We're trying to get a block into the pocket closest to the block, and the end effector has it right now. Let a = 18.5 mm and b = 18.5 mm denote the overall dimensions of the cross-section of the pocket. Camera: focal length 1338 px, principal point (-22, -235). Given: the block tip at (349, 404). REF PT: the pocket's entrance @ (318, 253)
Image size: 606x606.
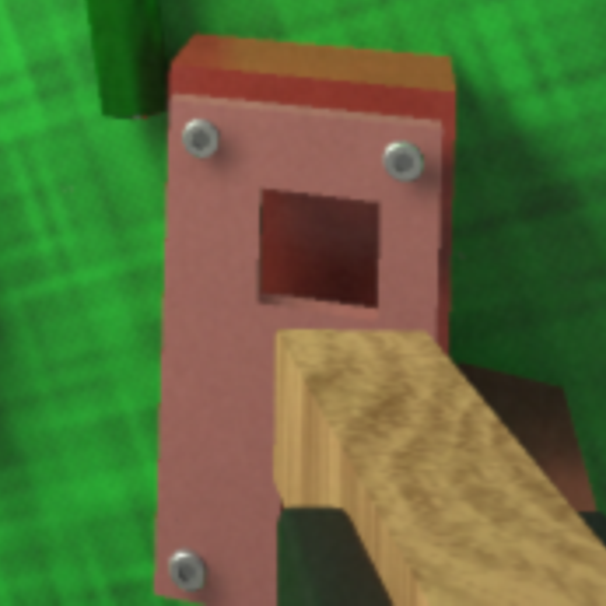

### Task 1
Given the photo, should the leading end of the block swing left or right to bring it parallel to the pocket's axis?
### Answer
Right
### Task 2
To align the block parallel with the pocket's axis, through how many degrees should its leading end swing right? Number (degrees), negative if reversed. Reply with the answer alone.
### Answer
18
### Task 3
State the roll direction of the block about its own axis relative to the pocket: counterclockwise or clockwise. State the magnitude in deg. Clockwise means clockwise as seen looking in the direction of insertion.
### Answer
Counterclockwise, 1 degree
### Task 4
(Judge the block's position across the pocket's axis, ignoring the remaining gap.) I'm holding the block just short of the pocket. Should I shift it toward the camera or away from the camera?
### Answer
I should shift it away from the camera.
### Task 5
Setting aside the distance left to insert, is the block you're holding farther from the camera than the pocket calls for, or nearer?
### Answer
Nearer
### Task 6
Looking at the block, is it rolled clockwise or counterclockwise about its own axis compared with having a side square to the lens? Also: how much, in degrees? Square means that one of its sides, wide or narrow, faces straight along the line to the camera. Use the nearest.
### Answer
Clockwise, 32 degrees
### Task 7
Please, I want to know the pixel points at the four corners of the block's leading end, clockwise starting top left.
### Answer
(275, 328), (424, 330), (422, 481), (272, 478)
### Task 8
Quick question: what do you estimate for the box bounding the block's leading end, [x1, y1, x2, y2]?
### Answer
[272, 328, 424, 481]
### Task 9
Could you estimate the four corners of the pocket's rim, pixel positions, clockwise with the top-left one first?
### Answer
(260, 187), (380, 202), (377, 321), (256, 303)
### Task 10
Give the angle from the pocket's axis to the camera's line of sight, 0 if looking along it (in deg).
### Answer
19 degrees
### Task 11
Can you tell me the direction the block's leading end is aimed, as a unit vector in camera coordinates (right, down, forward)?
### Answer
[-0.01, 0.01, 1.00]
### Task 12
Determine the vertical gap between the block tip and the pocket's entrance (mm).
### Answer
76.5 mm
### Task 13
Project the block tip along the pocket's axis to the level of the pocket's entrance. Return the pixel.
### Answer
(366, 189)
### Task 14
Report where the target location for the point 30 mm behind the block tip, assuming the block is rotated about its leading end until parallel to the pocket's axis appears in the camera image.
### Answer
(335, 568)
